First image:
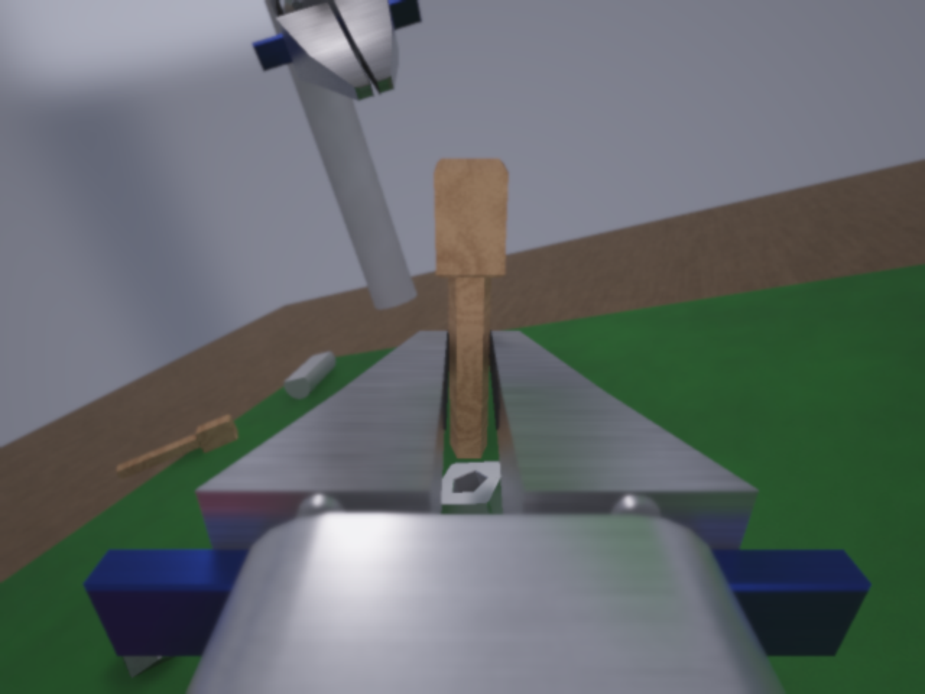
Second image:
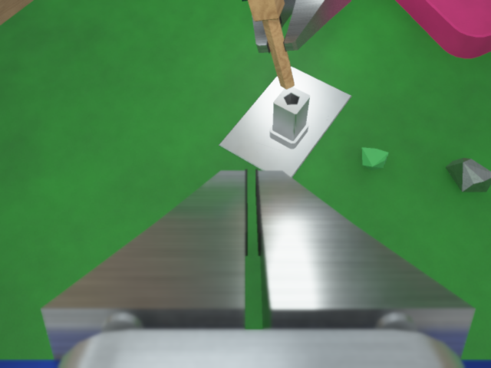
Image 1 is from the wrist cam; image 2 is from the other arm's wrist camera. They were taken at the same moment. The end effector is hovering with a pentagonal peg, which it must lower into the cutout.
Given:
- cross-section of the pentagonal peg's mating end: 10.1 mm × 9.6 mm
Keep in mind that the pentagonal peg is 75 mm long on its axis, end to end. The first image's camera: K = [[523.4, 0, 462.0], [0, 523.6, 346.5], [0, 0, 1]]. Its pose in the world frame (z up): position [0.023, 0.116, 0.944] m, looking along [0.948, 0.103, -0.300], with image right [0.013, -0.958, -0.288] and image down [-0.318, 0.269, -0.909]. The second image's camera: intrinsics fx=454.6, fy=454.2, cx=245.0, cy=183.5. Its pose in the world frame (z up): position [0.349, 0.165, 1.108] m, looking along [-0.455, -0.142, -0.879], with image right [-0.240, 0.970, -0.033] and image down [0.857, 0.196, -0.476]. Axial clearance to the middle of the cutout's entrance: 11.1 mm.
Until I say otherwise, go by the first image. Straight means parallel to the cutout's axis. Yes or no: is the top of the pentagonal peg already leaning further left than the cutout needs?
no

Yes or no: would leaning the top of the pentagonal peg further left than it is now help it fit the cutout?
yes

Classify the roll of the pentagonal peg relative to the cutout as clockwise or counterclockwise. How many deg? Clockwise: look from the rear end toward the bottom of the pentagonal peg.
20 degrees counterclockwise

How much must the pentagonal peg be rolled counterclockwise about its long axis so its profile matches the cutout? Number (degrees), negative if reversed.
-20

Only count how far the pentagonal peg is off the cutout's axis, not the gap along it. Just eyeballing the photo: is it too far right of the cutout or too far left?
It's too far right.

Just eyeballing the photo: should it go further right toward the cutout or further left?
It should go further left.

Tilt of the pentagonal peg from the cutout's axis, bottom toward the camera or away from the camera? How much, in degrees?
11 degrees away

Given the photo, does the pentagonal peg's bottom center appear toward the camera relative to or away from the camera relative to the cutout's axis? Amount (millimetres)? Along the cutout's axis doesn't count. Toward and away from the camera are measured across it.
2.5 mm toward
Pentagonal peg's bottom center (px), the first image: (468, 449)
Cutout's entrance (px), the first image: (468, 481)
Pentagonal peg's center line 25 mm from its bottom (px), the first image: (469, 370)
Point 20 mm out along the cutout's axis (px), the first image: (447, 421)
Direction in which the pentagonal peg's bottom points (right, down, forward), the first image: [0.00, 0.89, 0.45]
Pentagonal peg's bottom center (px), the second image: (288, 85)
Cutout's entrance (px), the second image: (291, 99)
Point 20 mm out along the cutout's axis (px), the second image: (293, 78)
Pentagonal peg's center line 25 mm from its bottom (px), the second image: (279, 53)
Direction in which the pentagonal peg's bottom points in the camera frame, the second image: [0.27, 0.63, 0.73]
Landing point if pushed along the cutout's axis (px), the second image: (287, 95)
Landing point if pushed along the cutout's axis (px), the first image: (479, 483)
